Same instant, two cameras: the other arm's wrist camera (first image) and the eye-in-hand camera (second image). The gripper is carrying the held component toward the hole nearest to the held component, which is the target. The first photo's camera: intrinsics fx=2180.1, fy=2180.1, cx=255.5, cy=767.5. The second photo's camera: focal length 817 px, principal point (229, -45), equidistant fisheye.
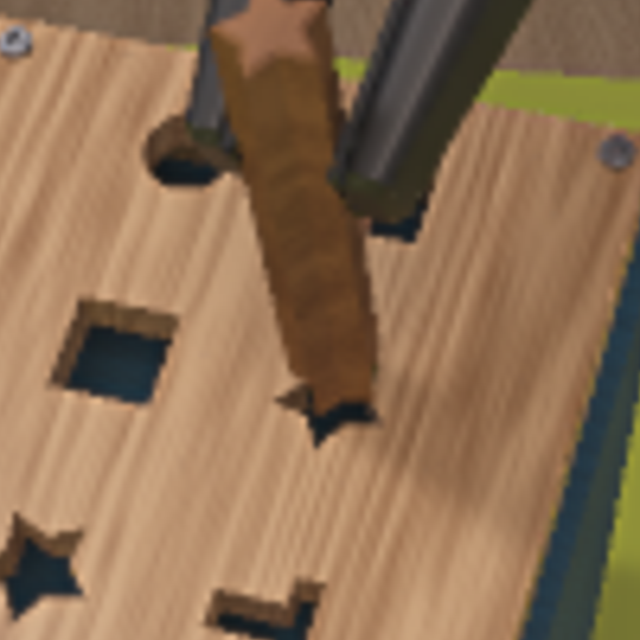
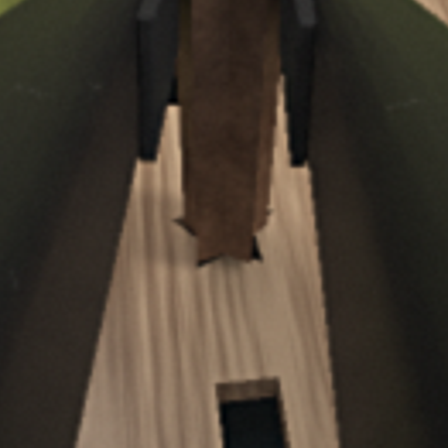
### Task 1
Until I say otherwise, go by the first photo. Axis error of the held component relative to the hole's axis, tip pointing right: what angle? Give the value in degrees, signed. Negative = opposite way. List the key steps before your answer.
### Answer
Tip at (338, 377)
50 mm back along its center line: (298, 171)
If it were straight, that would be at (310, 166)
The difference has a component of 12.5 px left
At about 7.95 px/mm, that's 12.5 / 7.95 = 1.6 mm
Its back end leans asin(1.6 / 50) = 2° that way, so its tip points right
Answer: 2
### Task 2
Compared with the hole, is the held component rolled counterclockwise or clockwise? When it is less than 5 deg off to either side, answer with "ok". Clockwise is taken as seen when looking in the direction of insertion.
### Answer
clockwise
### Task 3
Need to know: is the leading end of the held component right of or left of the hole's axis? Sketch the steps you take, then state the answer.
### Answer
Tip at (338, 377), hole at (332, 397)
Gap along the axis ≈ 1.5 mm
Pushed straight in, it lands at (339, 382)
Its miss has a component of 8.6 px right
Scale that way ≈ 6.79 px/mm
Offset = 8.6 / 6.79 = 1.3 mm
Answer: right
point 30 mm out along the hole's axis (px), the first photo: (316, 280)
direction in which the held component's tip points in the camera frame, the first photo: [0.14, 0.35, 0.93]
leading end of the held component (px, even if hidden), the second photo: (224, 236)
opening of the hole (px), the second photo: (225, 228)
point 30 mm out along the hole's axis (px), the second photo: (223, 109)
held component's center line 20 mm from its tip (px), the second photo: (226, 158)
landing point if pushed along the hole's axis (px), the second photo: (225, 241)
